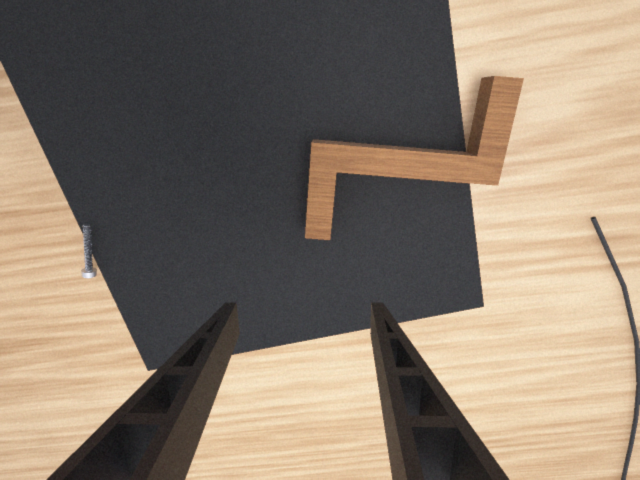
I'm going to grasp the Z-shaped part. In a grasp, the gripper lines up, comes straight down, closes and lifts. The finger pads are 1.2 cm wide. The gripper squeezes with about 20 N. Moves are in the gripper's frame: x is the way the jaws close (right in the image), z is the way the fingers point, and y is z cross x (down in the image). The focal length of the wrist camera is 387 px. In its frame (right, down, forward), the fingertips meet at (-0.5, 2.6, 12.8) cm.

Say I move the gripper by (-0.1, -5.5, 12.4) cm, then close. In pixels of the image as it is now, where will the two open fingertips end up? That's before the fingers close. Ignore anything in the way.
(276, 123) and (351, 121)

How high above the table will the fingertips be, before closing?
1.2 cm

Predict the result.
The fingers miss it, and close on air.

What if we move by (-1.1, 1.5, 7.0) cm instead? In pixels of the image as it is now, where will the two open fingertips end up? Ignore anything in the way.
(249, 271) and (334, 270)

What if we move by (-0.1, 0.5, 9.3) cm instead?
(274, 237) and (352, 237)
